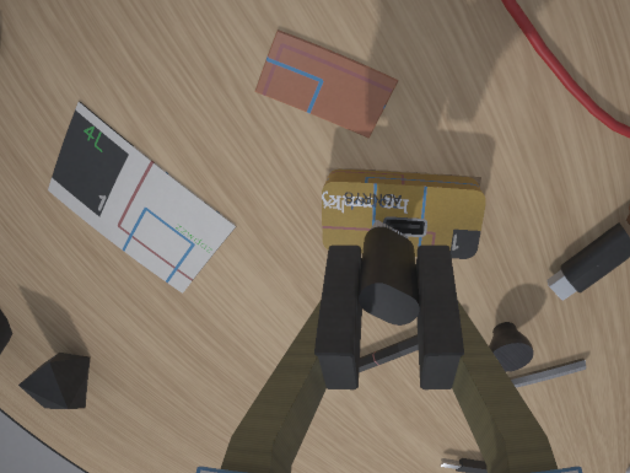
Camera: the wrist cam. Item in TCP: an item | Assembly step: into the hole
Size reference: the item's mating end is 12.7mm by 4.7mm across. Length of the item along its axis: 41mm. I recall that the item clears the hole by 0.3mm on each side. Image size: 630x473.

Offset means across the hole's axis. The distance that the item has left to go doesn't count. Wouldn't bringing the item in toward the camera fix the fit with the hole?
Yes
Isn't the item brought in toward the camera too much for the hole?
No
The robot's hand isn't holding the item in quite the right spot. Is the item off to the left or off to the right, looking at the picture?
It's off to the left.
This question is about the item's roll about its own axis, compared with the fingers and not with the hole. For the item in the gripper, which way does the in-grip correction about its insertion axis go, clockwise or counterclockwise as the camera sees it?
counterclockwise
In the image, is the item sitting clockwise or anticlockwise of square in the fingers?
clockwise
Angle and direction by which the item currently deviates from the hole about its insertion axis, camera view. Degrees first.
28° clockwise
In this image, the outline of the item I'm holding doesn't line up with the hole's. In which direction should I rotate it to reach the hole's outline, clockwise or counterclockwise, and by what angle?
Counterclockwise, 28°.
